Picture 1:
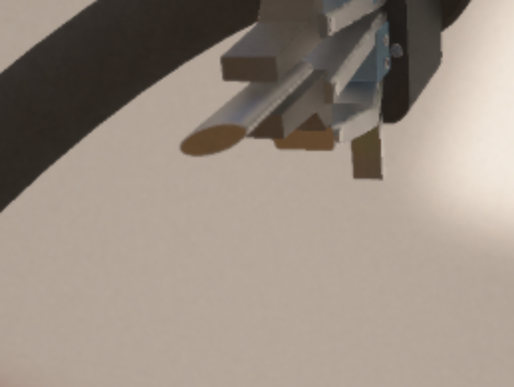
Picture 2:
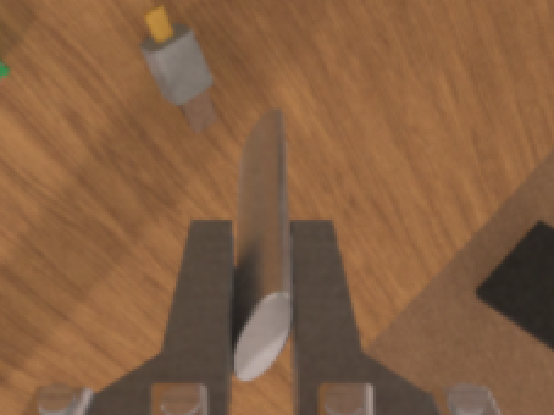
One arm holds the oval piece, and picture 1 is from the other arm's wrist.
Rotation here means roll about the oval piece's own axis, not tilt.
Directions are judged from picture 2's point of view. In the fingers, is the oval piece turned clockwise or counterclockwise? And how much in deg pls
clockwise, 18 deg

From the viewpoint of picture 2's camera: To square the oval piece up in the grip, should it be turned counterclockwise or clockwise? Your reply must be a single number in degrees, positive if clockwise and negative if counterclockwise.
-18

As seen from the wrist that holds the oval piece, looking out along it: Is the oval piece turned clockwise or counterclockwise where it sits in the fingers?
clockwise

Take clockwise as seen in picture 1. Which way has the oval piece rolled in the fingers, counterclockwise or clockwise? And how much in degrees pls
counterclockwise, 18 deg
